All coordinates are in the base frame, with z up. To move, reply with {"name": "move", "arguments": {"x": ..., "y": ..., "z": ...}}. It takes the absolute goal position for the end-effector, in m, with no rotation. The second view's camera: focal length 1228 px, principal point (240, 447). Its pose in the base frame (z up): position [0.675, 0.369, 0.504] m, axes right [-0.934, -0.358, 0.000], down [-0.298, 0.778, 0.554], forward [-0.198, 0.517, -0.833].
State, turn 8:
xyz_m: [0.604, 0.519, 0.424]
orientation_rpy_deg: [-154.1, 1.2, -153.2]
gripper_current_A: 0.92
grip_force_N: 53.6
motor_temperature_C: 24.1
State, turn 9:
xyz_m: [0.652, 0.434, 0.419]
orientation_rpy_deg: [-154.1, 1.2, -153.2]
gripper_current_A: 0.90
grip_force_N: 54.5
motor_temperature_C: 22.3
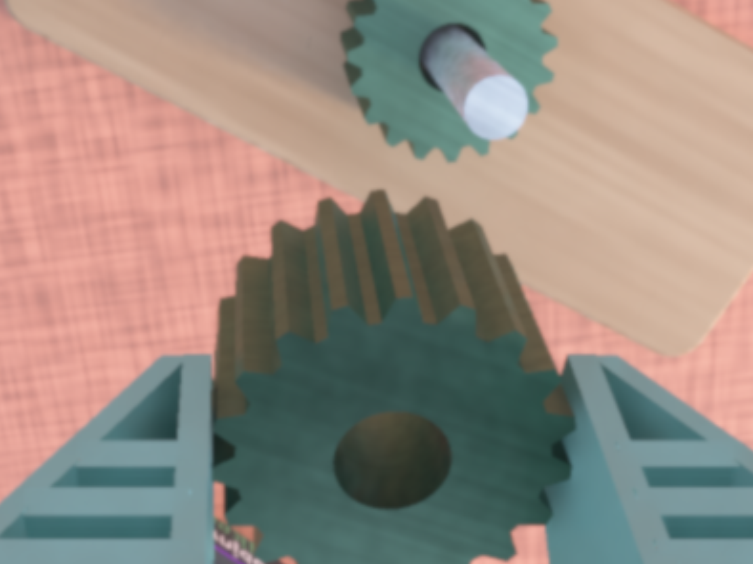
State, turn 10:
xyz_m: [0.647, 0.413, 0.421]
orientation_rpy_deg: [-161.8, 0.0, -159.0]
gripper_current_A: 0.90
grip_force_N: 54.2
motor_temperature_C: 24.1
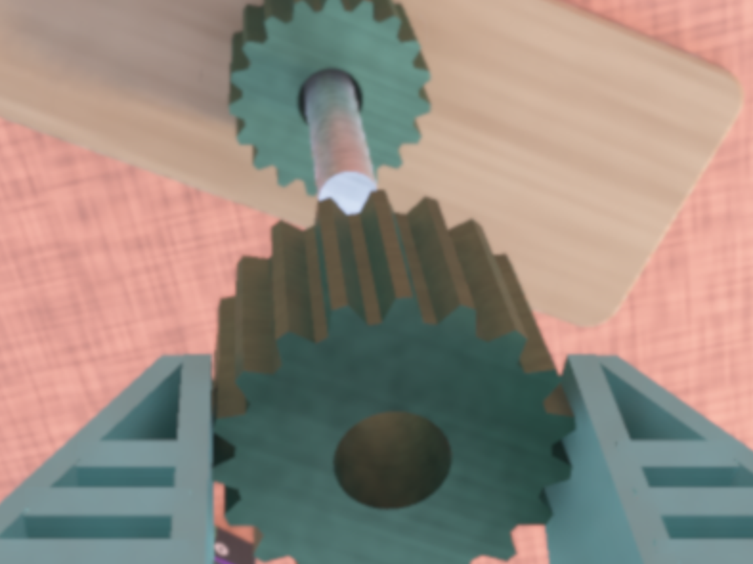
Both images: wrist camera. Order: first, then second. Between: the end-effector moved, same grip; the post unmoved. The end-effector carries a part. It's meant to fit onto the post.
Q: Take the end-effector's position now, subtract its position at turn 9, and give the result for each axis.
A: [-0.005, -0.021, 0.002]
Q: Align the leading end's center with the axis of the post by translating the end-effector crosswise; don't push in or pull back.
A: {"name": "move", "arguments": {"x": 0.646, "y": 0.413, "z": 0.421}}
